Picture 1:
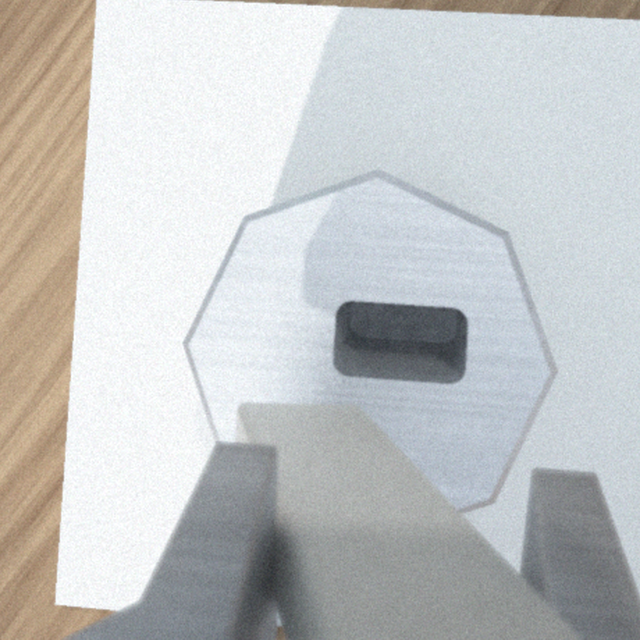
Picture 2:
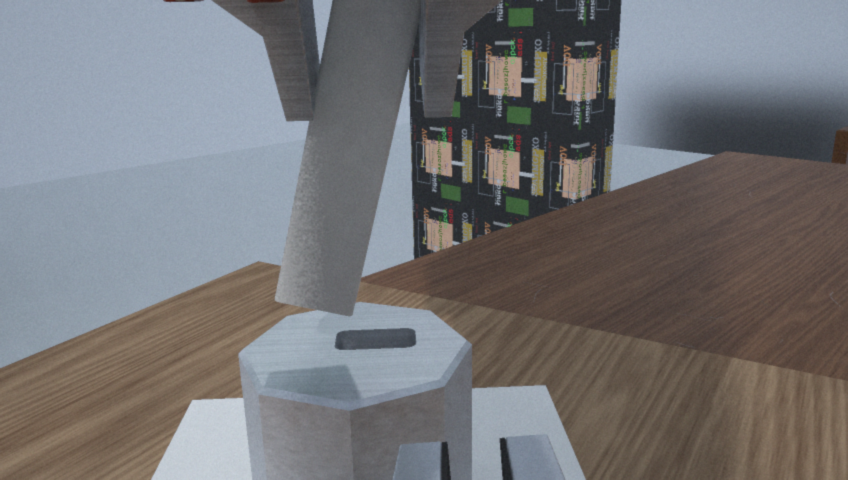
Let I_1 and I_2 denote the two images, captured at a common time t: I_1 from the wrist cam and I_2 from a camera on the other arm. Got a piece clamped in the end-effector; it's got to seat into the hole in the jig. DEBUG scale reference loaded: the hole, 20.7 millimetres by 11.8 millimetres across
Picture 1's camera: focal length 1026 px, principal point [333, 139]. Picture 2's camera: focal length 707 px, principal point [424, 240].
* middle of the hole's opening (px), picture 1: [400, 342]
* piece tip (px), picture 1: [299, 436]
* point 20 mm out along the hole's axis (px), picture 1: [397, 364]
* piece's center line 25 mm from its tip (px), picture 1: [329, 487]
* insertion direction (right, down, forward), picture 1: [0.08, 0.05, 1.00]
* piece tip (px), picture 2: [315, 301]
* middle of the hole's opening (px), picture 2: [375, 338]
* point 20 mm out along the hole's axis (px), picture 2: [372, 265]
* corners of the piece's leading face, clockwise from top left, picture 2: [279, 287], [354, 302], [352, 317], [273, 301]
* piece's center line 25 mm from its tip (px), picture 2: [336, 200]
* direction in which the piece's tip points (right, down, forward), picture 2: [-0.23, 0.94, 0.26]
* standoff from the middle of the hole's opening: 16 mm
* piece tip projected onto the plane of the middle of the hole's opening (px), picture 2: [319, 362]
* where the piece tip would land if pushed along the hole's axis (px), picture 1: [311, 412]
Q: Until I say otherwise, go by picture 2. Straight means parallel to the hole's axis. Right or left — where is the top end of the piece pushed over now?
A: It is pushed over to the right.
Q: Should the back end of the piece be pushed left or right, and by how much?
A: Left, 15°
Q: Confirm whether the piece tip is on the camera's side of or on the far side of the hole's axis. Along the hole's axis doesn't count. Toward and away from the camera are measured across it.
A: camera's side
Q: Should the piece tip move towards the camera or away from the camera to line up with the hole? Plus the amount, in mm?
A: 11 mm away
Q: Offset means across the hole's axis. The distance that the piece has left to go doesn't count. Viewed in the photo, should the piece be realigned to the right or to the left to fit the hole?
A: Right
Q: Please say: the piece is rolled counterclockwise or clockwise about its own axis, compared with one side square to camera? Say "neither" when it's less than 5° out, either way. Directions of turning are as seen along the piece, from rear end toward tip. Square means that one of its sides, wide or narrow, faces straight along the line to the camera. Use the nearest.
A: neither
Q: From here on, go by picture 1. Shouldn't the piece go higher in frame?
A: Yes
